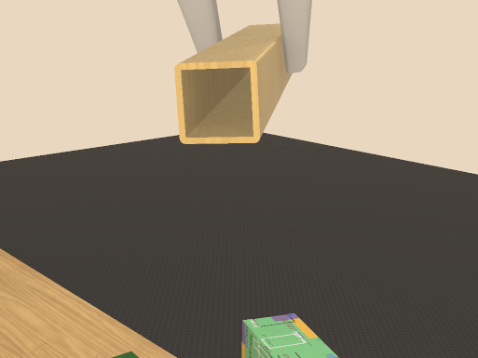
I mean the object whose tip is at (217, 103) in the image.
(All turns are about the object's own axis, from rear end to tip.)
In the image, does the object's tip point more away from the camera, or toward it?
toward

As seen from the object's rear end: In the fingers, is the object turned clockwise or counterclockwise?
counterclockwise
